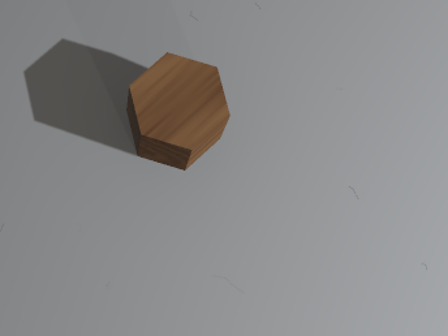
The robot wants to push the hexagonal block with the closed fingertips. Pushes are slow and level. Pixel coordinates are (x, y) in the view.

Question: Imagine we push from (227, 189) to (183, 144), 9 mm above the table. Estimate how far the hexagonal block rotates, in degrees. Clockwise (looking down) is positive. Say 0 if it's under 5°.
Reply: 21
